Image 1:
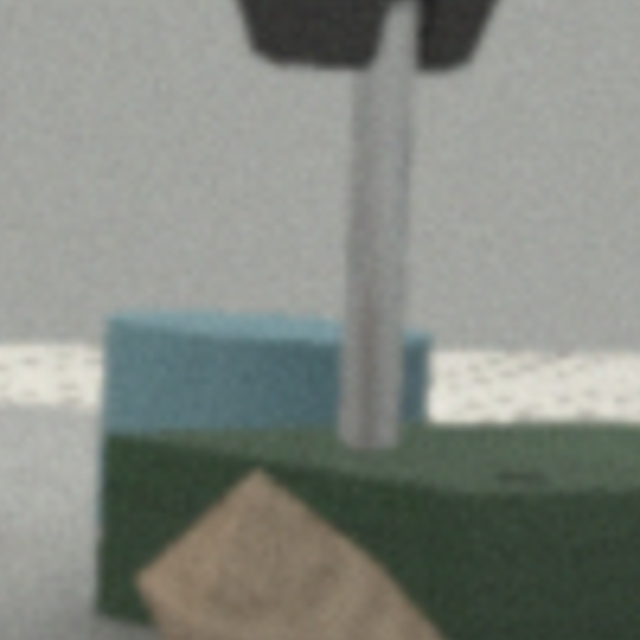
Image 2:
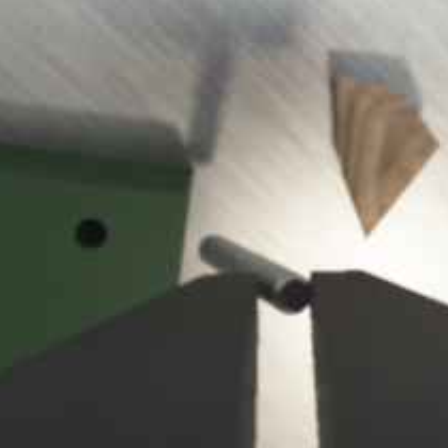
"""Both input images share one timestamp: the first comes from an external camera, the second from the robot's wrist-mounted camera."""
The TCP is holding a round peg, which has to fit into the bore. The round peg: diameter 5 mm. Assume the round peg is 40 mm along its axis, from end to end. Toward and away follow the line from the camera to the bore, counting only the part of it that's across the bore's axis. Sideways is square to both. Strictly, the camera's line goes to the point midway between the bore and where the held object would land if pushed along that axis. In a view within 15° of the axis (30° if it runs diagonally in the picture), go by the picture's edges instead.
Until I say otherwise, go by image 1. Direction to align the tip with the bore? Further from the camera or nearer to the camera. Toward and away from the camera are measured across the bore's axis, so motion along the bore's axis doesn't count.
Further

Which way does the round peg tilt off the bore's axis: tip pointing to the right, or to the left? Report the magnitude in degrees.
1° right

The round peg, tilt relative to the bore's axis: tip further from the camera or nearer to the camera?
Further

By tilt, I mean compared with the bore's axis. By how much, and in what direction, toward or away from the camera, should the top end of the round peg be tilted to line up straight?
22° away from the camera
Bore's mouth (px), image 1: (522, 478)
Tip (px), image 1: (369, 442)
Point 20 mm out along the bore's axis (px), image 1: (537, 248)
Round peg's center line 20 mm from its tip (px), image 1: (378, 226)
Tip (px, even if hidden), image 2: (212, 249)
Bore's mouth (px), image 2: (90, 233)
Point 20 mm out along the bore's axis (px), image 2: (60, 282)
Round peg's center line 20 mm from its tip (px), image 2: (246, 268)
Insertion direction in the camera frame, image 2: [-0.05, -0.17, 0.98]
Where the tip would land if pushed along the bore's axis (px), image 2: (214, 241)
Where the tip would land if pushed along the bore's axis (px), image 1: (366, 486)

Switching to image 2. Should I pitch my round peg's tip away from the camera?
No.
